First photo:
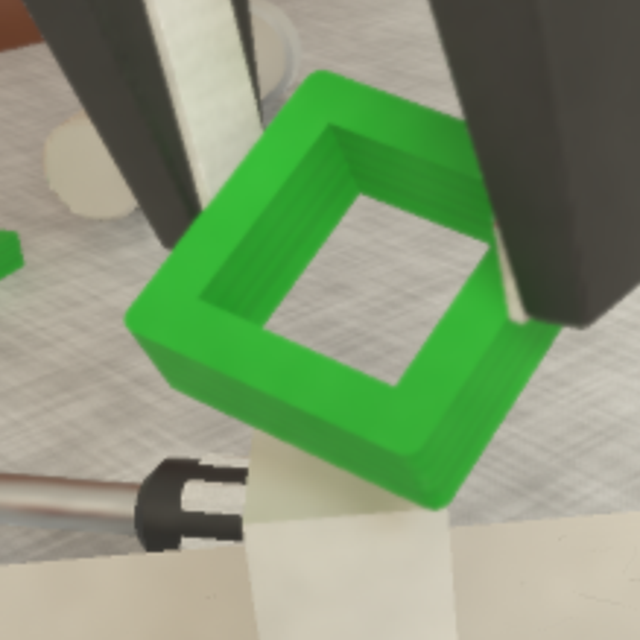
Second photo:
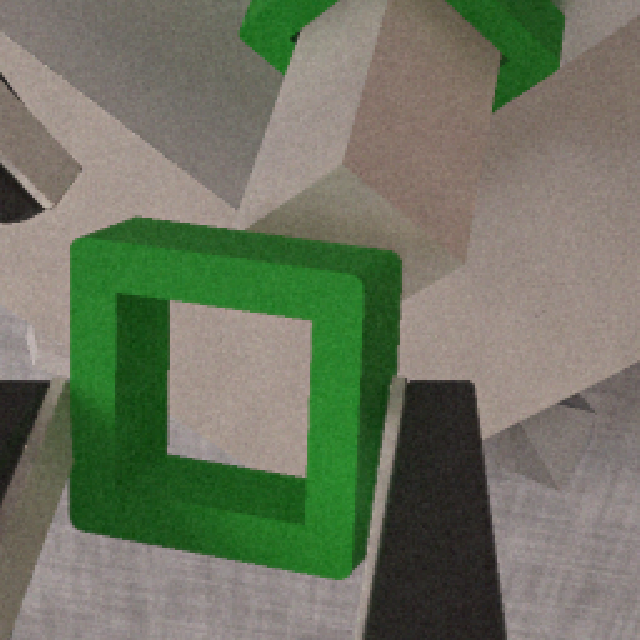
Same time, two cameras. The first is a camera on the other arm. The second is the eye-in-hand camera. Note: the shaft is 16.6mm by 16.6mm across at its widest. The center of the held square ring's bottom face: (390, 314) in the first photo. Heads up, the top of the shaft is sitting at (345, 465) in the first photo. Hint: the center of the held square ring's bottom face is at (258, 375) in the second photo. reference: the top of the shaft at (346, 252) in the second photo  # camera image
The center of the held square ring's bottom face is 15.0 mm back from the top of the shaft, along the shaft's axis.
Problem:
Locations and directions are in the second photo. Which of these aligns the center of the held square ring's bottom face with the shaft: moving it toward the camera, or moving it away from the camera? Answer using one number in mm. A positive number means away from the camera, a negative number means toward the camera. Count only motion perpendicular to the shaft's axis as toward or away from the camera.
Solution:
-2.9
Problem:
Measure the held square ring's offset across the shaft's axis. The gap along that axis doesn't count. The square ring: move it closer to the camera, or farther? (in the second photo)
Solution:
Closer
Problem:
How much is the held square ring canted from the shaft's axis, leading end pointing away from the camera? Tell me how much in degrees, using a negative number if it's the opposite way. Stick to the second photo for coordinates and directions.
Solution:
27
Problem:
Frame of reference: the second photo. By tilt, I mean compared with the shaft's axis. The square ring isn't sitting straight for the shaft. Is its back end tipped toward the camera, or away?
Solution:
Toward
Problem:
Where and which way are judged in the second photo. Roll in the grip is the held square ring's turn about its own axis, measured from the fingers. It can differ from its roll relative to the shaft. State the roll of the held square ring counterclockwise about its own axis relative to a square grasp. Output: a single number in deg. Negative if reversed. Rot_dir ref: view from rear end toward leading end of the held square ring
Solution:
-4
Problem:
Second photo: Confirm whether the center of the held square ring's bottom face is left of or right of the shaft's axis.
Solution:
Left
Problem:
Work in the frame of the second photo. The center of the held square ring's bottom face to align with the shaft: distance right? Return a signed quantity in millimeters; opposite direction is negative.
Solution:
4.8
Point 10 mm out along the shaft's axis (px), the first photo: (334, 361)
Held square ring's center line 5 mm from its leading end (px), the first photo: (374, 279)
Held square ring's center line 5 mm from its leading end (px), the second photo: (233, 392)
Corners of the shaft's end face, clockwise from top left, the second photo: (227, 240), (342, 164), (465, 264), (350, 332)
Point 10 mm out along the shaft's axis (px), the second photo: (326, 328)
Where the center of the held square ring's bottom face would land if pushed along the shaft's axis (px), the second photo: (293, 259)
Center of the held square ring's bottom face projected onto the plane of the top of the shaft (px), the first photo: (404, 476)
